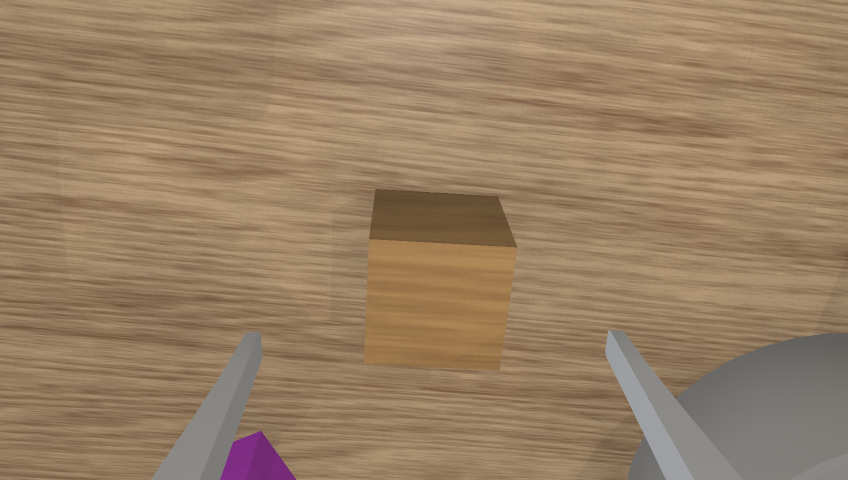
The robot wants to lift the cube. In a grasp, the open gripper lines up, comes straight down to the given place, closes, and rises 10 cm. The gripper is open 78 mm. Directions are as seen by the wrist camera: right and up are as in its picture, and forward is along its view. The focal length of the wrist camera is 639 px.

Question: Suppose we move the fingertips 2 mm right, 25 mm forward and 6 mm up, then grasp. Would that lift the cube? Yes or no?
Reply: Yes

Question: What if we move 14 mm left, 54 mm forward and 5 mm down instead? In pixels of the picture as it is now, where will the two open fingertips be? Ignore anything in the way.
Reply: (260, 332) and (512, 331)
